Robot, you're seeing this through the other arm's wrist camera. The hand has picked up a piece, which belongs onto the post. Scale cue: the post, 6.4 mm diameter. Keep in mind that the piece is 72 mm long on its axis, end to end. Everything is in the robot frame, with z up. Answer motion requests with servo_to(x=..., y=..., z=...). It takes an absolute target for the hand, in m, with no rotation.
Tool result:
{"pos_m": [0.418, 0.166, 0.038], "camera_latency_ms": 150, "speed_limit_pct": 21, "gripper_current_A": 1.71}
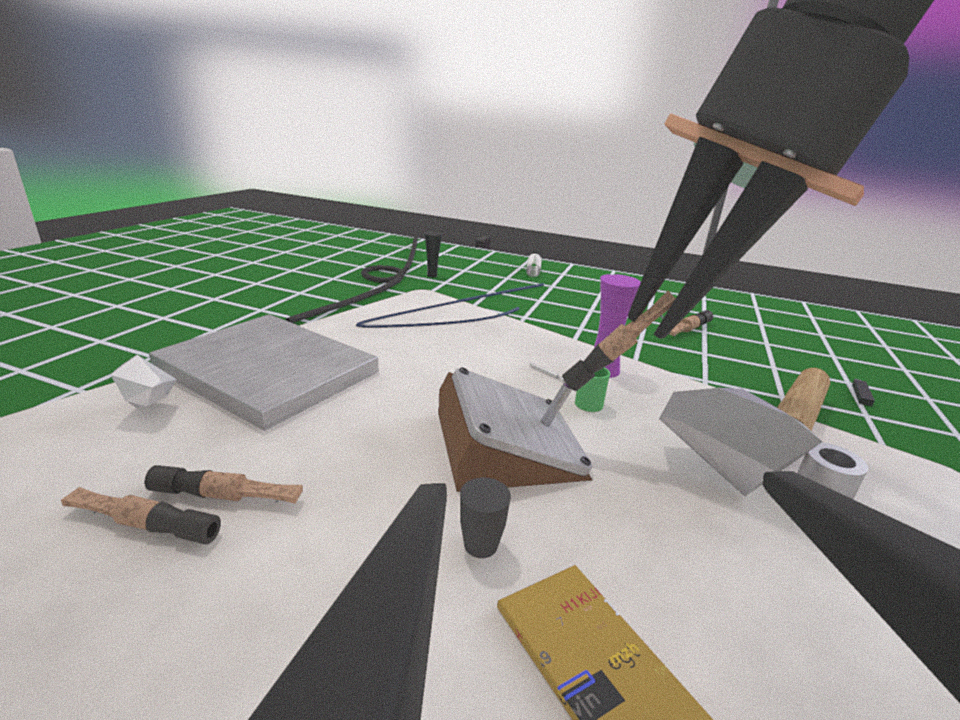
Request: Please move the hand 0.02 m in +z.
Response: servo_to(x=0.418, y=0.166, z=0.058)
